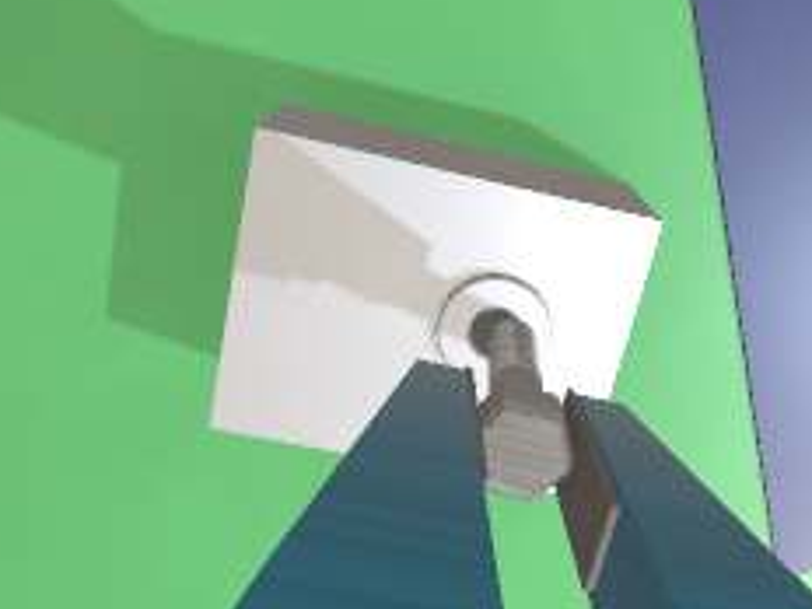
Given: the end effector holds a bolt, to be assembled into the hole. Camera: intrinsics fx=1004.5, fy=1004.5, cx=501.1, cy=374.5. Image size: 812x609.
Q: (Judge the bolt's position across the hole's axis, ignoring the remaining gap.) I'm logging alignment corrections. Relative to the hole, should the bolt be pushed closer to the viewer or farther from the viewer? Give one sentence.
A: It should be pushed closer to the viewer.
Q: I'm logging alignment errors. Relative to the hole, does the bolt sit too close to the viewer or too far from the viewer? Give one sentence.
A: It sits too far from the viewer.
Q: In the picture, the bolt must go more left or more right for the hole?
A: More left
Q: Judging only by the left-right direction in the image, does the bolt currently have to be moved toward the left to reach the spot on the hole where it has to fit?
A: Yes
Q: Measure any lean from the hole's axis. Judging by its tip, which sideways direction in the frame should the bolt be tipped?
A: Left
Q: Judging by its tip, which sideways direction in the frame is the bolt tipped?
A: Right
